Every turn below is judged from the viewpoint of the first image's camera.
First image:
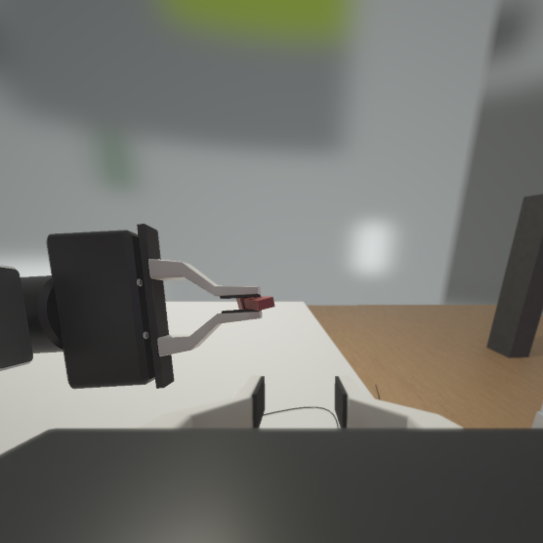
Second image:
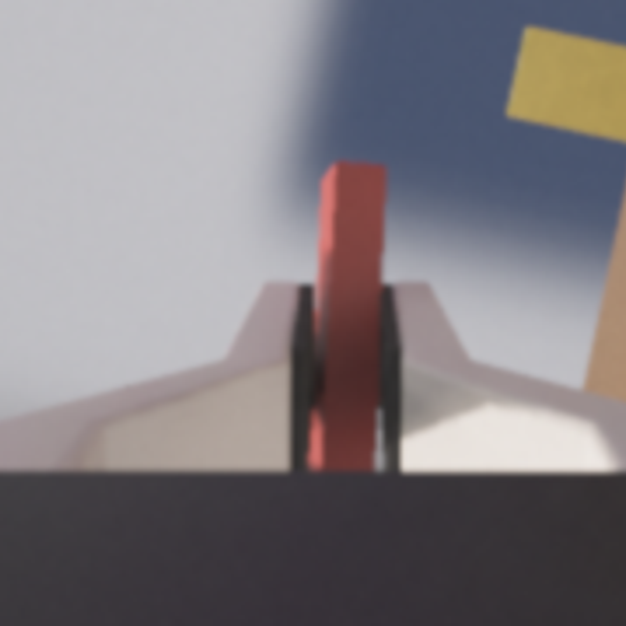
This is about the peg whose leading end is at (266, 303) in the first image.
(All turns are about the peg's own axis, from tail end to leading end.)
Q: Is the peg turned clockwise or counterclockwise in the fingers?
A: Counterclockwise
